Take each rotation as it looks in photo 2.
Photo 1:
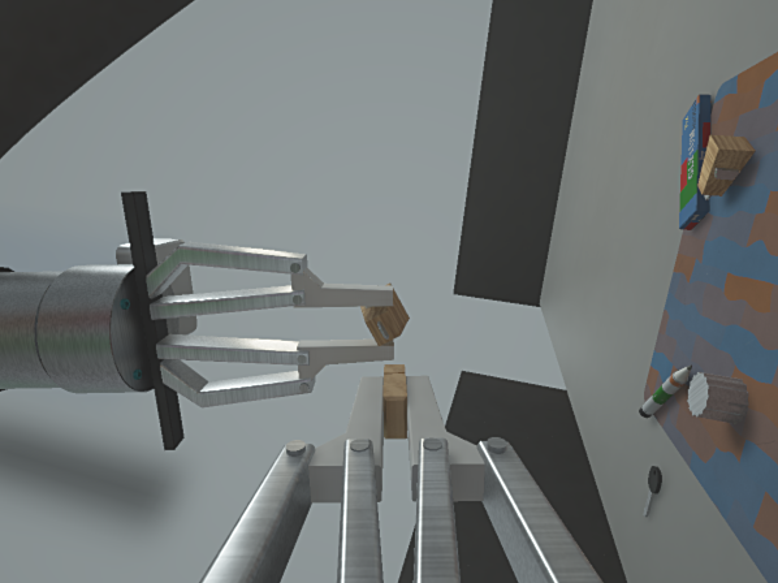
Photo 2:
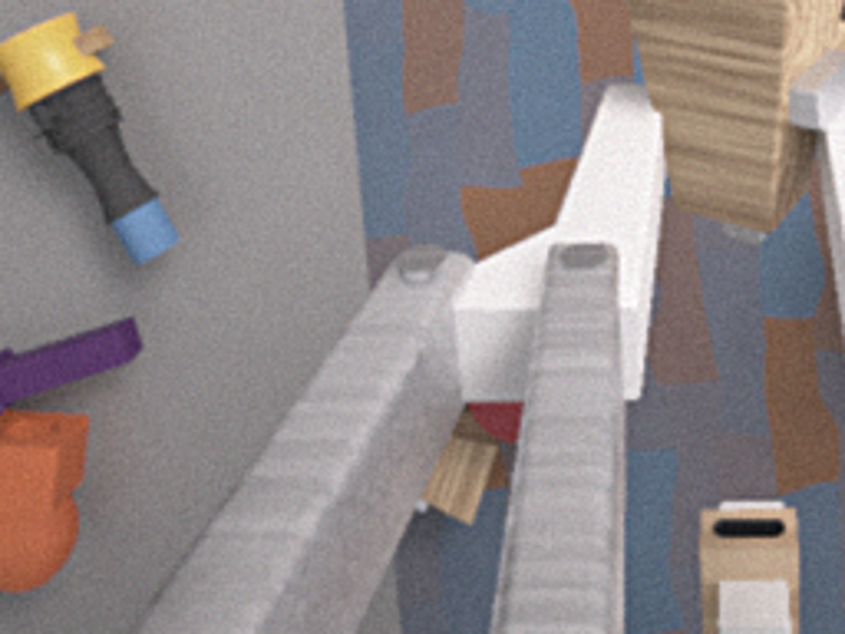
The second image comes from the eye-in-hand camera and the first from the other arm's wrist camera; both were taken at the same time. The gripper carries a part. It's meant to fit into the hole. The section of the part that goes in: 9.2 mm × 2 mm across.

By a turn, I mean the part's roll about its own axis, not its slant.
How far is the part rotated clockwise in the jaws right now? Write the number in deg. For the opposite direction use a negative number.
+27

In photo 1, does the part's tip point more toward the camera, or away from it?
Toward

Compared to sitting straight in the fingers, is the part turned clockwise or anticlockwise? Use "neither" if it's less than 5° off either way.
Clockwise
